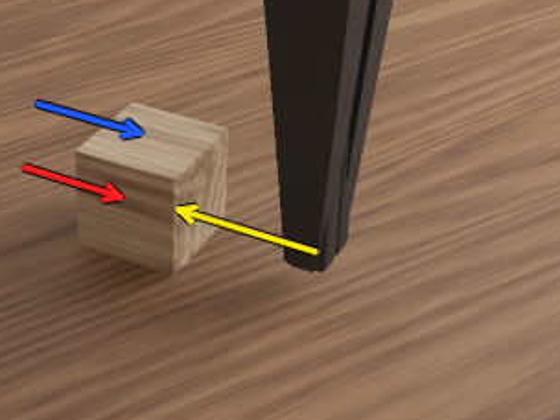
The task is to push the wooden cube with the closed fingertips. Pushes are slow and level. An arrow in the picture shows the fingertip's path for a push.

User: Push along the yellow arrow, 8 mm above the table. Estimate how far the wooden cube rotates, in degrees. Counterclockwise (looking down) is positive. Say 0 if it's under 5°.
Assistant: 0
